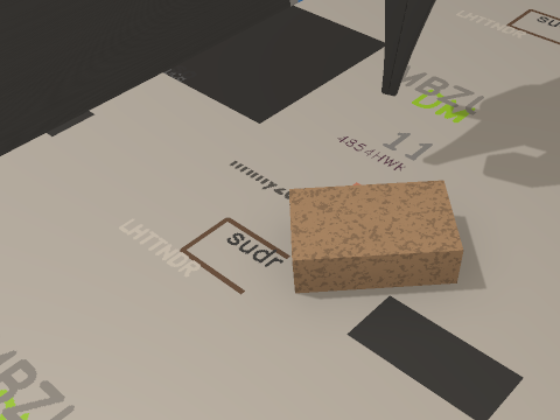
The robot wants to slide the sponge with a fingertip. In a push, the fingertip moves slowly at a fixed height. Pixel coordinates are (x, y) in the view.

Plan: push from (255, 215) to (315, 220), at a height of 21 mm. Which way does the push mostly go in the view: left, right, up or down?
right

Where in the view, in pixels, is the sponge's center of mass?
(371, 235)

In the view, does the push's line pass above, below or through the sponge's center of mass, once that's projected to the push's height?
Through it

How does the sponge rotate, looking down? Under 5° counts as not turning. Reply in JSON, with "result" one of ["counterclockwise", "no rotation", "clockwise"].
{"result": "no rotation"}
